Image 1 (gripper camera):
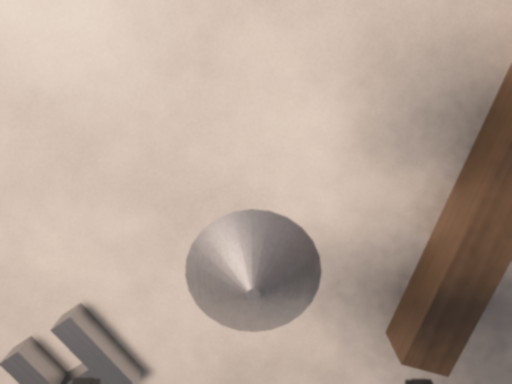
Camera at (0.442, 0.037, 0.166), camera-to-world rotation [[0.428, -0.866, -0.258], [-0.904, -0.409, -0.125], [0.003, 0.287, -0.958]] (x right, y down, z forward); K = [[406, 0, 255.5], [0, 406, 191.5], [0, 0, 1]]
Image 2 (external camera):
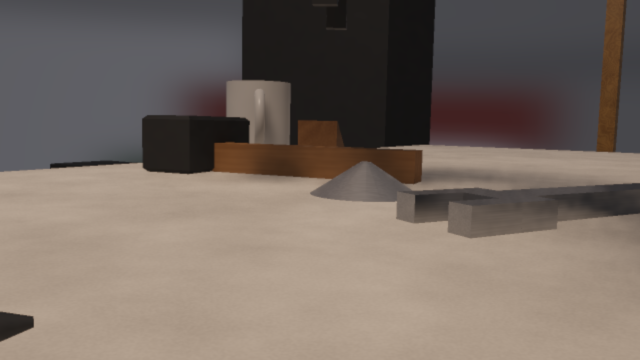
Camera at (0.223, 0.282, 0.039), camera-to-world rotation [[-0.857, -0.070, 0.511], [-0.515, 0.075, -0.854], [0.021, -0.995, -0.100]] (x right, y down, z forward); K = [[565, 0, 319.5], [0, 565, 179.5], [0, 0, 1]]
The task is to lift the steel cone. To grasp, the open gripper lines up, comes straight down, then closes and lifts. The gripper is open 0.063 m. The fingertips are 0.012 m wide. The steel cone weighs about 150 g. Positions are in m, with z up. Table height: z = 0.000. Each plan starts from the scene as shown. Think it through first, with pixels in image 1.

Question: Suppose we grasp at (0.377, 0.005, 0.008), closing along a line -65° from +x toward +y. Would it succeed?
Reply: Open fingertips: (183, 247) and (332, 248)
Their height above the table: 0.008 m
Way in: clear.
The fingers overlap it by 0.005 m from their tips.
They meet a corner or a slope.
That's too steep for friction to hold.
Answer: No.

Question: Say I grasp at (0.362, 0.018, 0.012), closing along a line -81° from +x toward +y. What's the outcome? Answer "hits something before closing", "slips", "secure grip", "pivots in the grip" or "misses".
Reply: Open fingertips: (141, 251) and (287, 288)
Their height above the table: 0.012 m
Way in: clear.
The fingers overlap it by 0.006 m from their tips.
They meet a corner or a slope.
That's too steep for friction to hold.
Answer: slips
